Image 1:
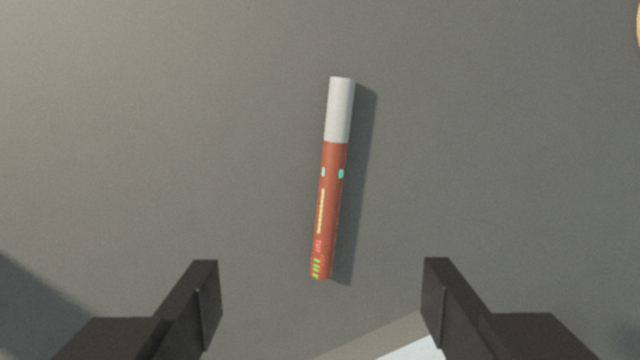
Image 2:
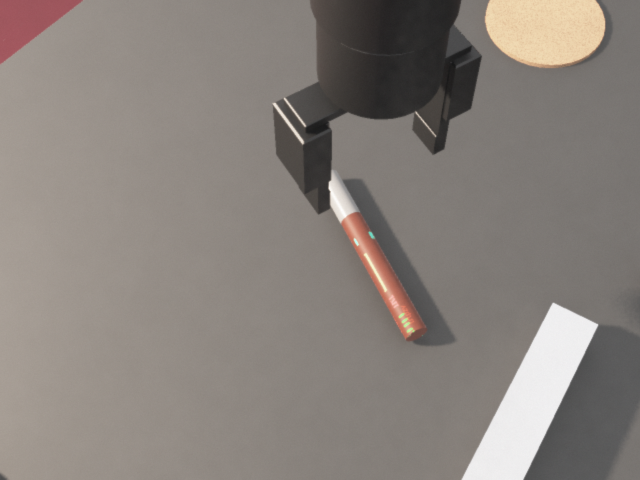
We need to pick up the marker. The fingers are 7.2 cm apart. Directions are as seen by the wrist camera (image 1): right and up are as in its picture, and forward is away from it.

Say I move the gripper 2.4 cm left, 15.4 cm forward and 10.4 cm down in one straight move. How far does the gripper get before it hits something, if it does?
About 16.2 cm

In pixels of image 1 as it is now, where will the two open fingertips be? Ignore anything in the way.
(247, 353) and (335, 352)
